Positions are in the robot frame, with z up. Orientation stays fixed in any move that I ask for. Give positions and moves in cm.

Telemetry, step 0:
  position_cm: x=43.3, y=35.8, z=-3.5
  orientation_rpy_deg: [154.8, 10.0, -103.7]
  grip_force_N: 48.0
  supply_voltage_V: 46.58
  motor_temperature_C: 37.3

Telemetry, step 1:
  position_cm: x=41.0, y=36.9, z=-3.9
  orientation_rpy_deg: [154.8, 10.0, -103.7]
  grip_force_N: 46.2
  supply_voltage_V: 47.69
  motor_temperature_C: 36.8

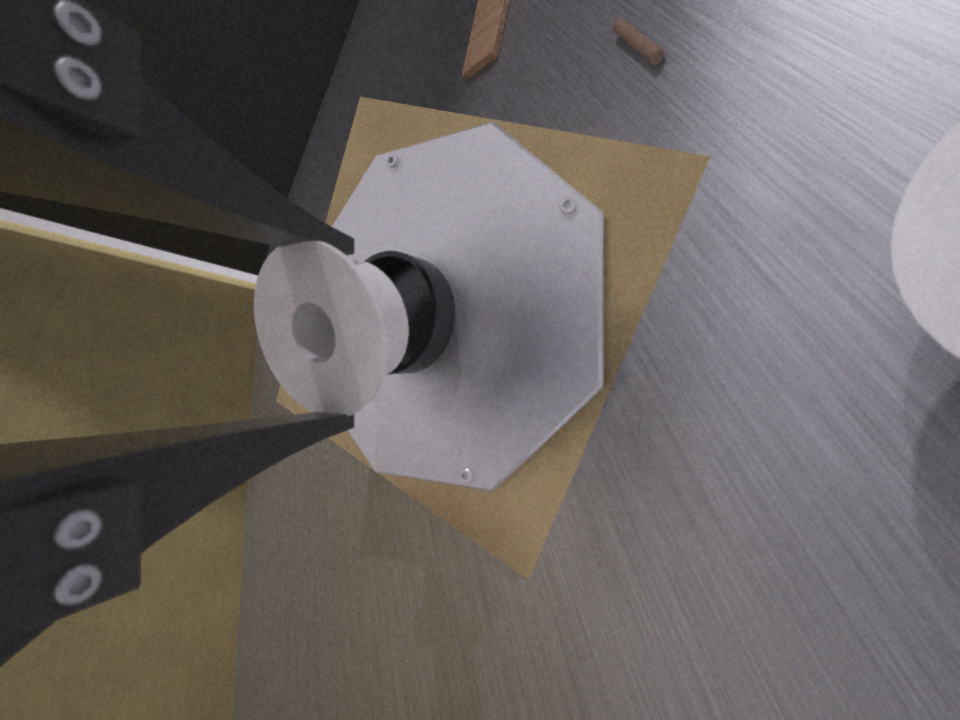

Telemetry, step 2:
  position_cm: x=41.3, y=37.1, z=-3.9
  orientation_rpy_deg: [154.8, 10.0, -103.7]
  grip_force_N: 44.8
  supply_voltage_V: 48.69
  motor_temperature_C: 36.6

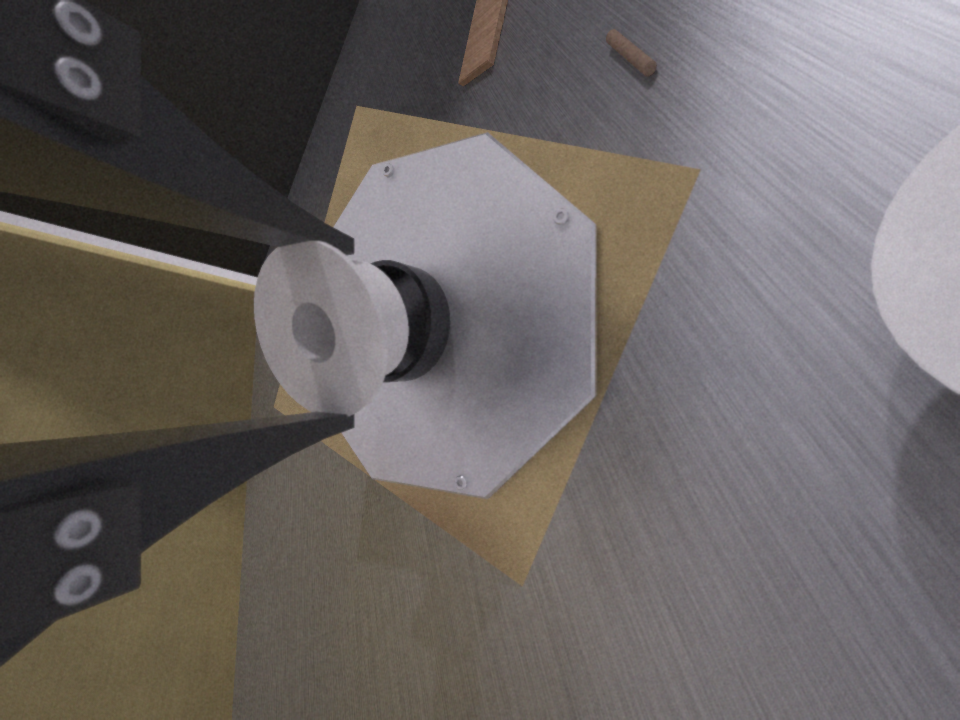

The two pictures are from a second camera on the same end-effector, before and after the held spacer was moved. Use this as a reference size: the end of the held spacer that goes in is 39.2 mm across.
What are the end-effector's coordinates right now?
x=41.3, y=37.1, z=-3.9
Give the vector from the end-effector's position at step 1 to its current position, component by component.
x=0.3, y=0.2, z=0.0
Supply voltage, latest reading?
48.69 V
